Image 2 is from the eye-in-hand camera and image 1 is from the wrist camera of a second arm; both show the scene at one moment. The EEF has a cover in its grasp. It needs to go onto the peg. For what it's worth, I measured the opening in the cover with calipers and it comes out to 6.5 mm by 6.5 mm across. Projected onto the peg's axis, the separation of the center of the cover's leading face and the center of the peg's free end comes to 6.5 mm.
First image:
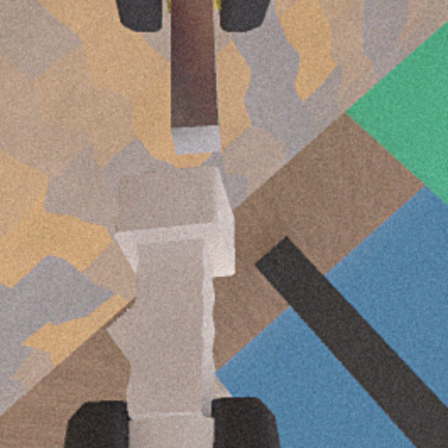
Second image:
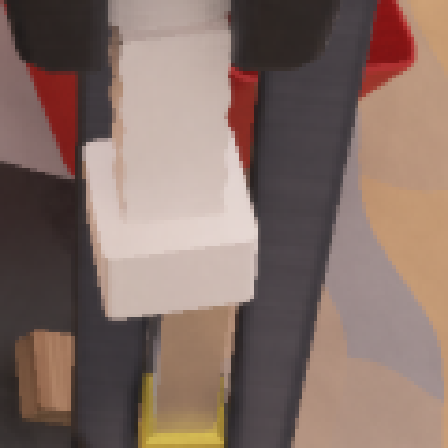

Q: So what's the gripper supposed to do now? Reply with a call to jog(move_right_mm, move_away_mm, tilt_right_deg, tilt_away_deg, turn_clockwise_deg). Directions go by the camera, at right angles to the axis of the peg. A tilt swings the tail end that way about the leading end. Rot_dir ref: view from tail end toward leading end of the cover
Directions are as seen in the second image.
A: jog(2.4, 3.2, 2, -4, 8)
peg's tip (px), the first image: (196, 140)
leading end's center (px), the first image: (178, 197)
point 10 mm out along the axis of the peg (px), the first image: (198, 208)
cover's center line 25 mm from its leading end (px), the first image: (172, 390)
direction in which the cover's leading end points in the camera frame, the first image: [0.04, -0.78, 0.63]
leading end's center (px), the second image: (168, 254)
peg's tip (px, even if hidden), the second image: (195, 266)
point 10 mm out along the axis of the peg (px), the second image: (201, 201)
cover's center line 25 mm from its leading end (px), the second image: (169, 42)
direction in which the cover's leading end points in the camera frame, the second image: [0.04, 0.59, 0.80]
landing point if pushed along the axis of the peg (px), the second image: (165, 295)
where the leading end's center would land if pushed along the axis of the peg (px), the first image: (177, 154)
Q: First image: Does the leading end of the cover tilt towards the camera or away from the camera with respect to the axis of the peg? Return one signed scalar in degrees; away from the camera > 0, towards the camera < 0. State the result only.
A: 4
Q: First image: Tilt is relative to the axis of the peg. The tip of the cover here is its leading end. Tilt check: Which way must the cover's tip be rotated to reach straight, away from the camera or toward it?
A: The tip must be rotated 4° toward the camera.
